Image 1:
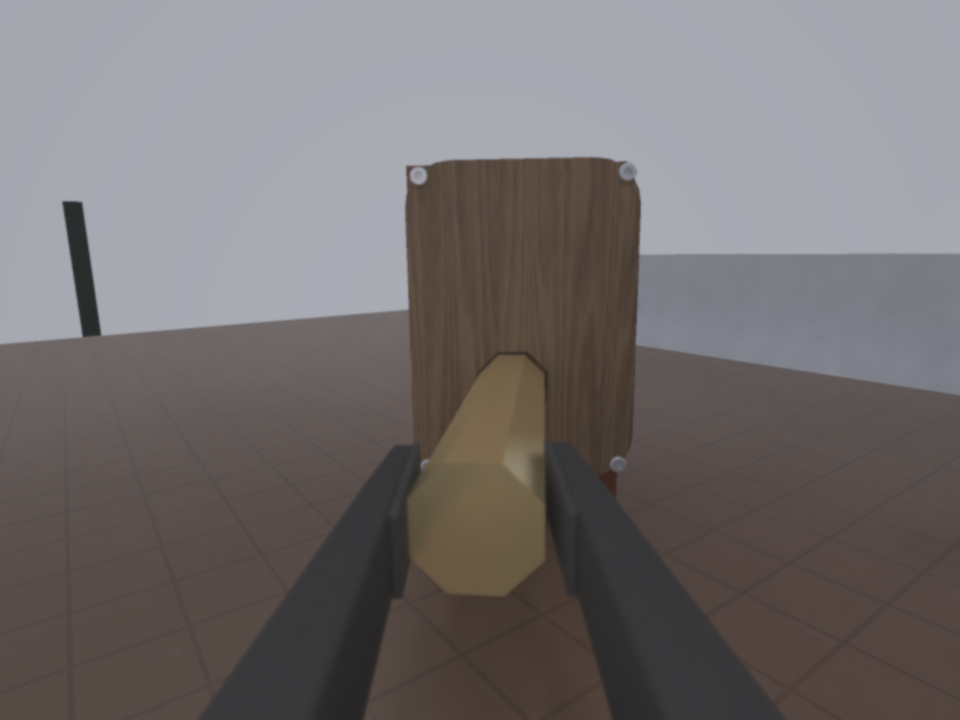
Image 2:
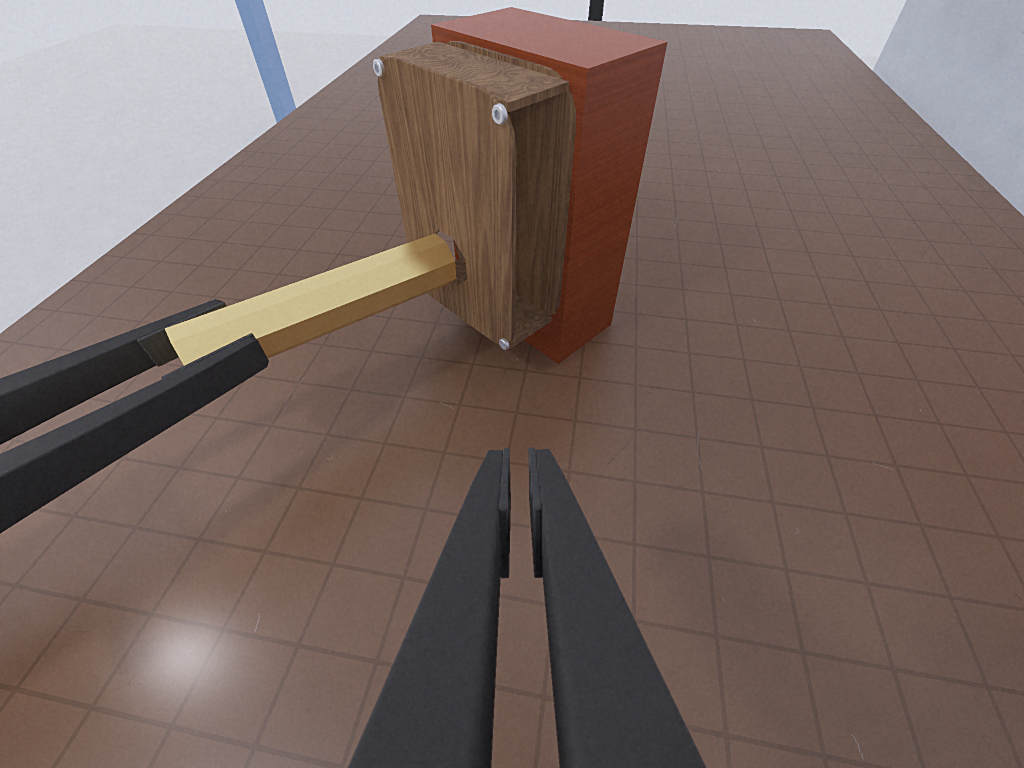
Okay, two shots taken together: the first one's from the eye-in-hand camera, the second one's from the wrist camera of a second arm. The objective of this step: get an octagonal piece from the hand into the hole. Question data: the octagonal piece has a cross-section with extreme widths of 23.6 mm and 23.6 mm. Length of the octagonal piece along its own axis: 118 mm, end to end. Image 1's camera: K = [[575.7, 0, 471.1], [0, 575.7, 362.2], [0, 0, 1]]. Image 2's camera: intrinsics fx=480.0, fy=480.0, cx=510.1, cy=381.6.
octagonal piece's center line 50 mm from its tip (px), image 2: (347, 295)
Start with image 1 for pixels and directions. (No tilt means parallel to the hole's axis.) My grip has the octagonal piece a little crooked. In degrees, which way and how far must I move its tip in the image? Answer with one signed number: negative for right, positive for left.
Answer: 6°
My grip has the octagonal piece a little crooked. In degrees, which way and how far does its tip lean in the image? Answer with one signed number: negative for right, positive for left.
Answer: -6°
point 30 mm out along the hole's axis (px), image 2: (399, 284)
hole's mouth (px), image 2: (448, 258)
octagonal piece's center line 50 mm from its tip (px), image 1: (502, 422)
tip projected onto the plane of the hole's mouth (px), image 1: (511, 384)
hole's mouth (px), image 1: (512, 387)
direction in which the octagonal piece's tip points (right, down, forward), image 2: [0.79, -0.44, 0.43]
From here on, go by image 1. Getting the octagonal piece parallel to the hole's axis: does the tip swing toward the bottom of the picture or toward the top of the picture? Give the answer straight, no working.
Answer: up
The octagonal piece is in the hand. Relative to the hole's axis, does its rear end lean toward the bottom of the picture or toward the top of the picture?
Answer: up
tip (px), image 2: (442, 259)
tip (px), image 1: (511, 386)
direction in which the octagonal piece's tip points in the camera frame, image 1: [0.12, -0.16, 0.98]
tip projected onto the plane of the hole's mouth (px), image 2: (448, 256)
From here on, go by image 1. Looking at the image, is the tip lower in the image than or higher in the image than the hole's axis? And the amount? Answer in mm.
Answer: higher, 0.9 mm
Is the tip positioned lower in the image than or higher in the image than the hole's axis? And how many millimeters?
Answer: higher, 0.9 mm
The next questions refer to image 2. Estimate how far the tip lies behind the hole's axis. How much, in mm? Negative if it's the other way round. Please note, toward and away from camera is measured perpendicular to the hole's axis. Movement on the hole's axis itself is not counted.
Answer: -0.3
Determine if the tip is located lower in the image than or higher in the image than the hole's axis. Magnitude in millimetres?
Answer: higher, 1.0 mm
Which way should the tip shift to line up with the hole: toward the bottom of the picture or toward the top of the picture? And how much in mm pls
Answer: down, 1.0 mm
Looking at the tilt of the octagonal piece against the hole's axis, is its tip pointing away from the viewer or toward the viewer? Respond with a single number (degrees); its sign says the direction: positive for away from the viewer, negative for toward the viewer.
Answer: -4
